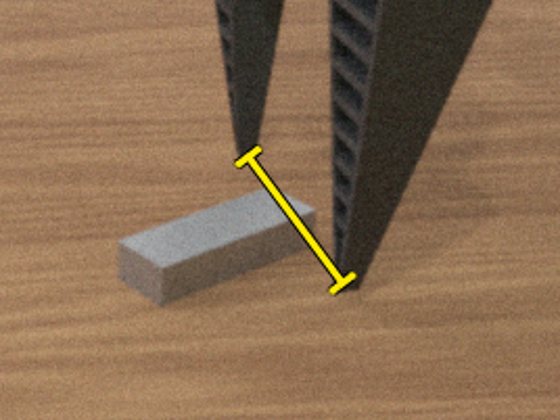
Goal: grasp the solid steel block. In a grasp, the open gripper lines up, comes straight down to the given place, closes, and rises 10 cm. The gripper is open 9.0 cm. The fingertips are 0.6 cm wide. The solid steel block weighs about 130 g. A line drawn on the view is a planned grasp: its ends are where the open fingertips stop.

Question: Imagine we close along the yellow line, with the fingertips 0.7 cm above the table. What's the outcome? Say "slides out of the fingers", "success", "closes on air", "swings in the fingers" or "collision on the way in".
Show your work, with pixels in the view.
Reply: Open fingertips: (248, 156) and (342, 283)
Way in: clear.
The fingers overlap it by 0.6 cm from their tips.
They meet a corner or a slope.
That's too steep for friction to hold.
Answer: slides out of the fingers
